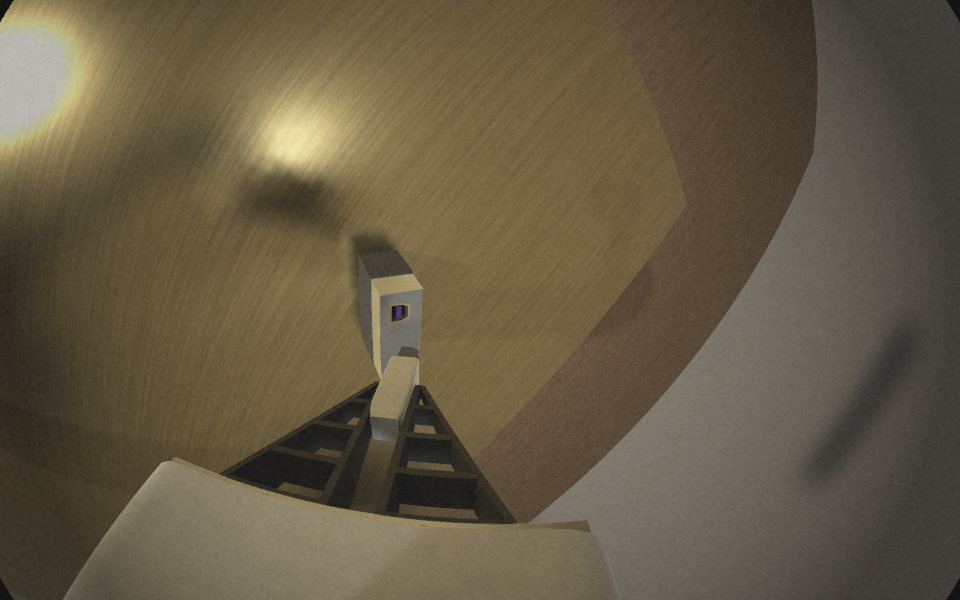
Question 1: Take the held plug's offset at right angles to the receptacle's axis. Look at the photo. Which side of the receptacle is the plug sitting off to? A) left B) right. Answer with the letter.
A
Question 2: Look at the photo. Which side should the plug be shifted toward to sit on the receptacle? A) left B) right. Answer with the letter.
B
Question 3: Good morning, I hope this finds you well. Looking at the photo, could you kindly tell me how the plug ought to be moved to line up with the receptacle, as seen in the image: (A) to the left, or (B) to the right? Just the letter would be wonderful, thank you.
B
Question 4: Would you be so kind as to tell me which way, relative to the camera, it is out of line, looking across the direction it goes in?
Away from the camera
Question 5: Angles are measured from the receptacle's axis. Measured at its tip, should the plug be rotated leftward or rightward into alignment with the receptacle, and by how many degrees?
Leftward, 22°
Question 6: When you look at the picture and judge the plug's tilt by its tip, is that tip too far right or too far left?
The tip is too far right.
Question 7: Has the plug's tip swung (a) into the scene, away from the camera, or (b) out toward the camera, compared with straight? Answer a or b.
a
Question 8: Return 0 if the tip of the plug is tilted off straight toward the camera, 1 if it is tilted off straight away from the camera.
1
